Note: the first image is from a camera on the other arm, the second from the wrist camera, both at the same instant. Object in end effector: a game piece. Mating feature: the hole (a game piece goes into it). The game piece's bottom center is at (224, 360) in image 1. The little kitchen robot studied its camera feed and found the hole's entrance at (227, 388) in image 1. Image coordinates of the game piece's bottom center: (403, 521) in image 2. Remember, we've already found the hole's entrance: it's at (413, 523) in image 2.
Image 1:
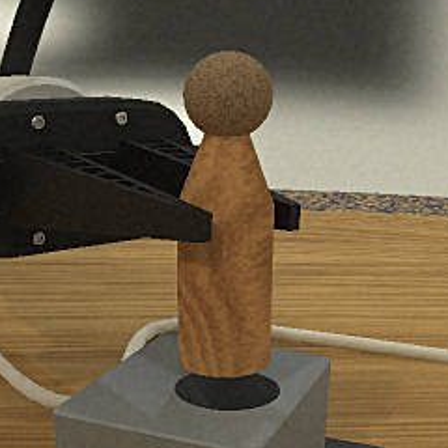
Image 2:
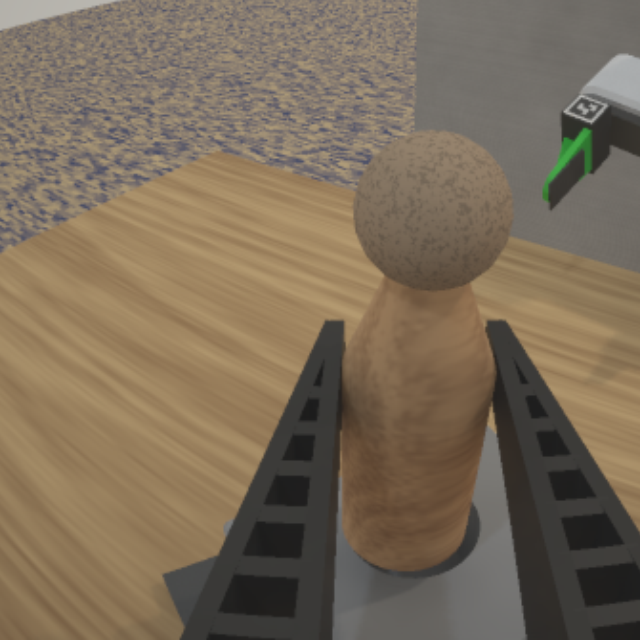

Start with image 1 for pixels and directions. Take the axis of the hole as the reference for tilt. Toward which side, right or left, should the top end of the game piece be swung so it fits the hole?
right
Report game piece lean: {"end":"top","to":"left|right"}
{"end":"top","to":"left"}
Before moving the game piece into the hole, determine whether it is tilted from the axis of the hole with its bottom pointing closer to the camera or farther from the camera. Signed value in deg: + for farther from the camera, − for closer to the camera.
1
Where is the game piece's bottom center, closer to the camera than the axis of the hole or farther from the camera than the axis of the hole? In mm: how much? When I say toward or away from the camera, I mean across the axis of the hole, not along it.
Farther, 5.1 mm
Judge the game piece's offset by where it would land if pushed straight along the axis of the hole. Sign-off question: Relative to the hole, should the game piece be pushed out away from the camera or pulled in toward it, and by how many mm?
In toward the camera, 5.1 mm
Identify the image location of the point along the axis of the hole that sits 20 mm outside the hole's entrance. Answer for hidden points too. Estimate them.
(229, 323)
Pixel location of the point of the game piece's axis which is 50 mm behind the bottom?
(225, 193)
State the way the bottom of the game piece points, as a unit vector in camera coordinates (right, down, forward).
[-0.06, 0.92, 0.39]
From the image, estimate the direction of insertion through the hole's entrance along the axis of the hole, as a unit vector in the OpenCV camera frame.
[-0.08, 0.93, 0.37]
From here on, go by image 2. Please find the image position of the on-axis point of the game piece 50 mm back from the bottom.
(420, 350)
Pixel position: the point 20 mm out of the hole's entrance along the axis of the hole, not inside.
(416, 468)
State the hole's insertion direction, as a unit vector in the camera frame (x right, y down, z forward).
[-0.01, 0.91, 0.42]
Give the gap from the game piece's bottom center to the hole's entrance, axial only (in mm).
6.8 mm
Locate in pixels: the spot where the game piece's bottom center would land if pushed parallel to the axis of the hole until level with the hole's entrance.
(403, 539)
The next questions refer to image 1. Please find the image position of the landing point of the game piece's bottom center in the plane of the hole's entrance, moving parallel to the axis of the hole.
(224, 381)
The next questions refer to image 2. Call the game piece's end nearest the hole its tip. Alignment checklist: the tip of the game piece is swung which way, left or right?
left
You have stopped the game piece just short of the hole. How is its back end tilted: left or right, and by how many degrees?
Right, 2°
